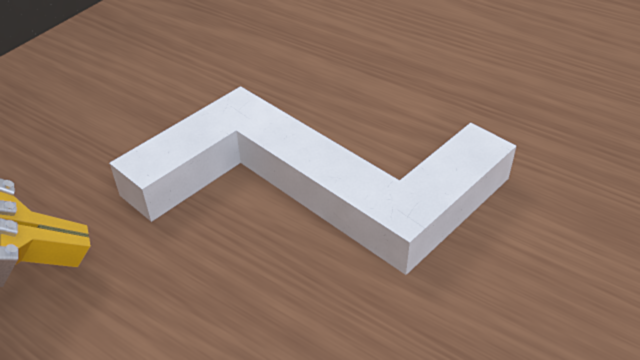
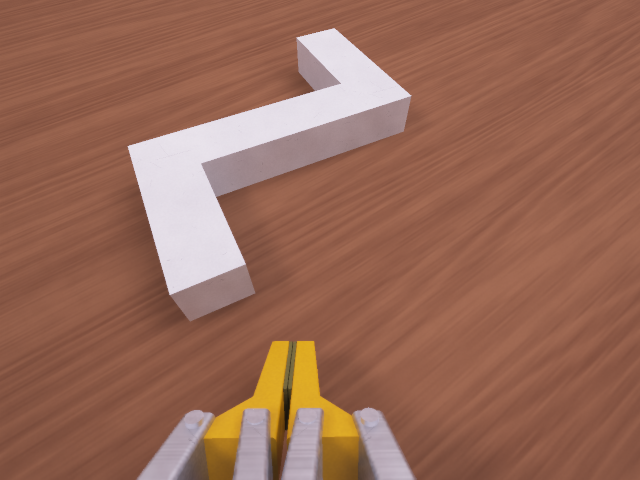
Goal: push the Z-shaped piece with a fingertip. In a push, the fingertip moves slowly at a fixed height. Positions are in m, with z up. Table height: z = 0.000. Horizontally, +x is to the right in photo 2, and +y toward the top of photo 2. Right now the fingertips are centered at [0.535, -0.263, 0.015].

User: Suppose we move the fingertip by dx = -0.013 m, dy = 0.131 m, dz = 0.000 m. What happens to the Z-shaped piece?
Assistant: It slides along with almost no turn.

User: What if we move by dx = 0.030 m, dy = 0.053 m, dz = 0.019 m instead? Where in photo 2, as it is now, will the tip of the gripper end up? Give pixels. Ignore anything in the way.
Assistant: [371, 208]
